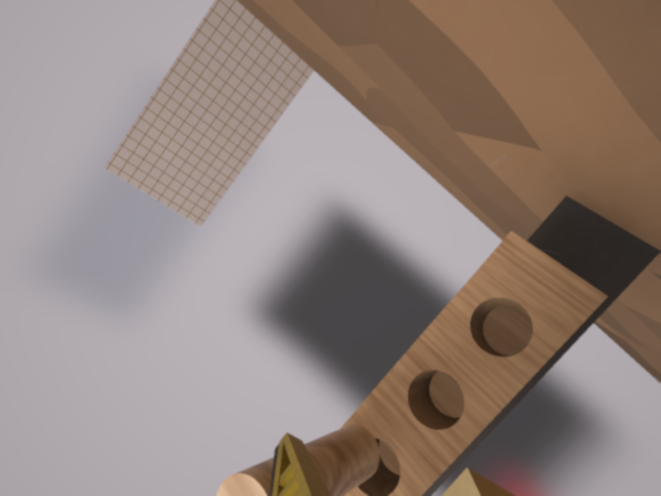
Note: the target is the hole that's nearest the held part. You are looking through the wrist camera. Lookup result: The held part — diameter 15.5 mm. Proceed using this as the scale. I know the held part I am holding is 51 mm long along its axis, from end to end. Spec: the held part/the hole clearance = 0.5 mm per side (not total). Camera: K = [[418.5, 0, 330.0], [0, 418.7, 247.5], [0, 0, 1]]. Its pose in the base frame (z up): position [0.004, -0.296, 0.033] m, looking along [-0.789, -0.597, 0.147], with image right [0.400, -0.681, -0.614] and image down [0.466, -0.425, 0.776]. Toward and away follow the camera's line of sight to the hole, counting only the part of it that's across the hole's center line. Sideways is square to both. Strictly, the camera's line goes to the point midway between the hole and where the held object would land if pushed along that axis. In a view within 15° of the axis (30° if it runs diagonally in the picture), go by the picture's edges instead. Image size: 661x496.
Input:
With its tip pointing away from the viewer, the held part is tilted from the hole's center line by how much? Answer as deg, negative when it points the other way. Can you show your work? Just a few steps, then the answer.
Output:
If it were straight, the held part would be seen about 27° from end-on
It's seen about 31° from end-on
Its rear end leans 31 - 27 = 4° away from the viewer, so its tip points toward the viewer
=> -4

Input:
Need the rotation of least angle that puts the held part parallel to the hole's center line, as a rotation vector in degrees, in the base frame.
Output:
[-3, 1, 0]

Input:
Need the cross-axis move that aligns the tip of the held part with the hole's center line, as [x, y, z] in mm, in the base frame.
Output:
[5.9, -2.5, -0.5]

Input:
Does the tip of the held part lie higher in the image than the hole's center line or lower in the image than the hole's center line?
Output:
higher

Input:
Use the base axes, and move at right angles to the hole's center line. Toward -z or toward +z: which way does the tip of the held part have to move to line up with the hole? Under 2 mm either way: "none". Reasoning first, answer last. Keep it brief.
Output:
Move toward the bottom of the picture ≈ 6.0 mm, along [0.89, -0.38, 0.27]
Move away from the viewer ≈ -2.2 mm, along [-0.24, 0.11, 0.96]
z: 6.0 × 0.27 + -2.2 × 0.96 = -0.5 mm
=> none

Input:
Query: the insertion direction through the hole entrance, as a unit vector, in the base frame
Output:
[-0.40, -0.92, 0.00]

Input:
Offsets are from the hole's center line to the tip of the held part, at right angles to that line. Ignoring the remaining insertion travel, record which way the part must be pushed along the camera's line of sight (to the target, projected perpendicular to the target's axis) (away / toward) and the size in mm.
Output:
Toward, 2.2 mm

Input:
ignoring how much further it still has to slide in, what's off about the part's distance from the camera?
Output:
it's too far

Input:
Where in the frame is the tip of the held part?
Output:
(356, 451)

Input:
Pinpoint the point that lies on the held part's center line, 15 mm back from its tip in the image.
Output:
(331, 465)

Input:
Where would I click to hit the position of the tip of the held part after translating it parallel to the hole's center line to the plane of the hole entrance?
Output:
(358, 450)

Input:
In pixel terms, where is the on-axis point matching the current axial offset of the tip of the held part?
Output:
(371, 468)
